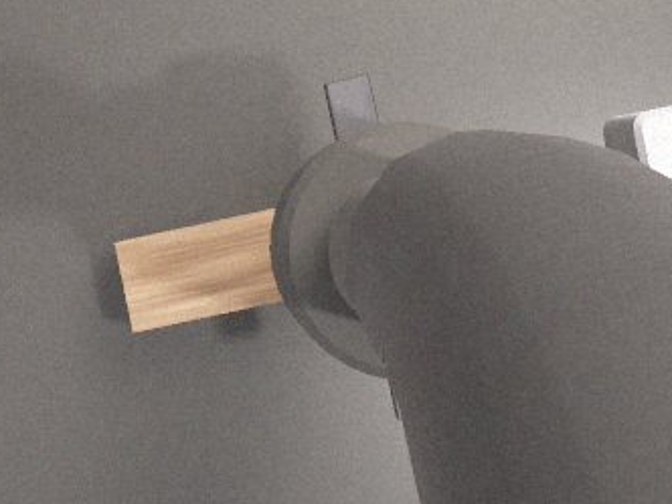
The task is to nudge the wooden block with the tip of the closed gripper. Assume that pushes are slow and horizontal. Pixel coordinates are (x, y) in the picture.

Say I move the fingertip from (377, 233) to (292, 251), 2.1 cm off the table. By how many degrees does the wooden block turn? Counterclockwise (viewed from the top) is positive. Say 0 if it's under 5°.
0

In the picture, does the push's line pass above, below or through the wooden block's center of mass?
Through it

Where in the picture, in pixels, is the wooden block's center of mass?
(216, 266)
